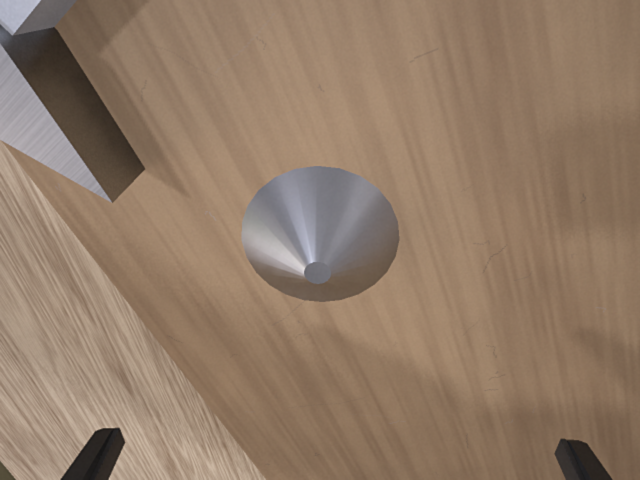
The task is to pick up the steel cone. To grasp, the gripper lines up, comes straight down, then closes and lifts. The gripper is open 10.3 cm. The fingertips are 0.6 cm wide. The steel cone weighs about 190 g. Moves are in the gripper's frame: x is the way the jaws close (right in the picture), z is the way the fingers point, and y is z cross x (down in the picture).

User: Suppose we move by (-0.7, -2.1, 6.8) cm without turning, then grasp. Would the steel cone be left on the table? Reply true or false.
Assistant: true
